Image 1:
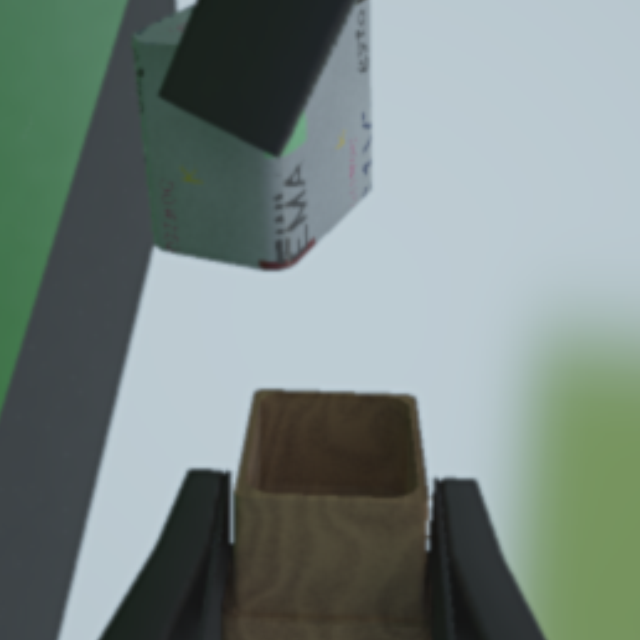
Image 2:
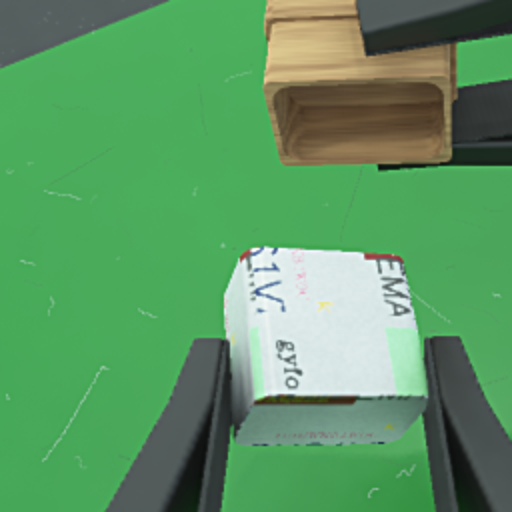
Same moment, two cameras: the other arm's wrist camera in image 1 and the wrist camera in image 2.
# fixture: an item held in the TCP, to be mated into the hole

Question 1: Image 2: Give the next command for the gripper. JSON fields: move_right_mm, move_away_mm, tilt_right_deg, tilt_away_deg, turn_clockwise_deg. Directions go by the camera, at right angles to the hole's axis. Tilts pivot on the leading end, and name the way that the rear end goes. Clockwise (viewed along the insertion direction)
{"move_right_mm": 6.9, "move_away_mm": -10.8, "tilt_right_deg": -11, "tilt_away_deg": -2, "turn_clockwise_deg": -23}
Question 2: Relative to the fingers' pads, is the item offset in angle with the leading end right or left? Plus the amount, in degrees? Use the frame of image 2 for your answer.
6.9 deg left
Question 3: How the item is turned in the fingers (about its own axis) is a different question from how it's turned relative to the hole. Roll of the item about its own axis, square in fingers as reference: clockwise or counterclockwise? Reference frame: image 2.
Clockwise
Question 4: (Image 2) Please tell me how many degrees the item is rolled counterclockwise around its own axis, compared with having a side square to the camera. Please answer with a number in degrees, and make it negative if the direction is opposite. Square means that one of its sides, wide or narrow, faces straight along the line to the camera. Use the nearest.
-20.2
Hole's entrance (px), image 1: (333, 440)
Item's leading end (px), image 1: (268, 214)
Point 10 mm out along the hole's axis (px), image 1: (335, 370)
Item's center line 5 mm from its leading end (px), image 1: (266, 179)
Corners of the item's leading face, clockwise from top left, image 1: (145, 249), (253, 164), (379, 183), (285, 276)
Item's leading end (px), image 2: (312, 280)
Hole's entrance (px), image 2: (360, 124)
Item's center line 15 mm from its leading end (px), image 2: (323, 356)
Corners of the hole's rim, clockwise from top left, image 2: (269, 86), (443, 80), (445, 158), (286, 162)
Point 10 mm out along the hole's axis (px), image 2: (358, 165)
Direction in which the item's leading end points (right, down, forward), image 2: [-0.13, -0.80, 0.58]
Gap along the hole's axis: 28.5 mm
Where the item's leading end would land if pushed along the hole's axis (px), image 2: (322, 158)
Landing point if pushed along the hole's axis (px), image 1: (265, 412)
